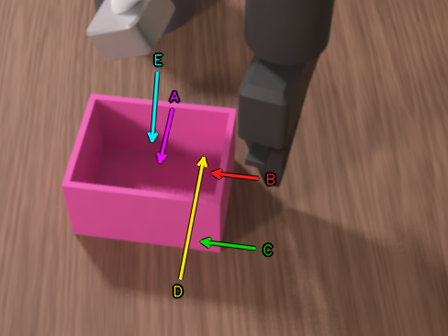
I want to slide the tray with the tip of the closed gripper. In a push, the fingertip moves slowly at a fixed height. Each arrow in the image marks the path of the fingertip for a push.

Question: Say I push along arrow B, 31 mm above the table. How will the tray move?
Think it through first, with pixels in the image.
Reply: The push goes from (257, 178) to (212, 173).
In the image, it goes mostly left.
The center of mass is at (154, 176). Projected to the push's height, it's at (153, 168).
The push's line passes through the center of mass.
Pushing left, through the center of mass, slides it with almost no turn.
Answer: It slides along with almost no turn.
